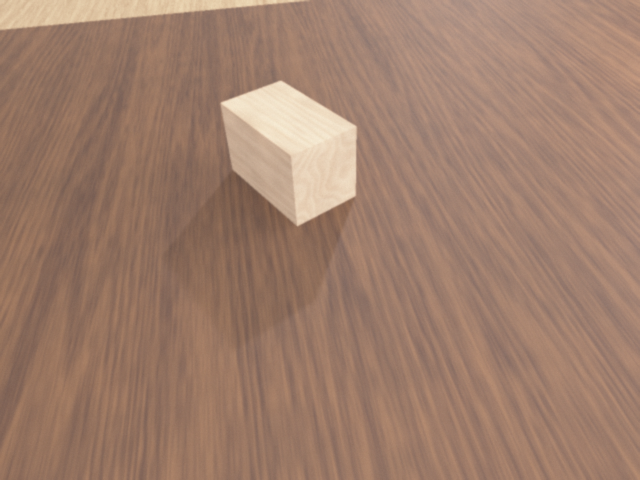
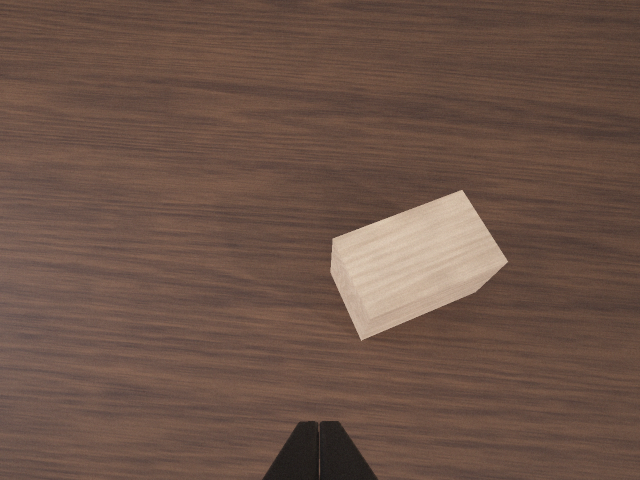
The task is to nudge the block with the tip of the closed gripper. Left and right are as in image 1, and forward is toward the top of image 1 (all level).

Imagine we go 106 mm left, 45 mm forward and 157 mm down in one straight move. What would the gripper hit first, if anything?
The block
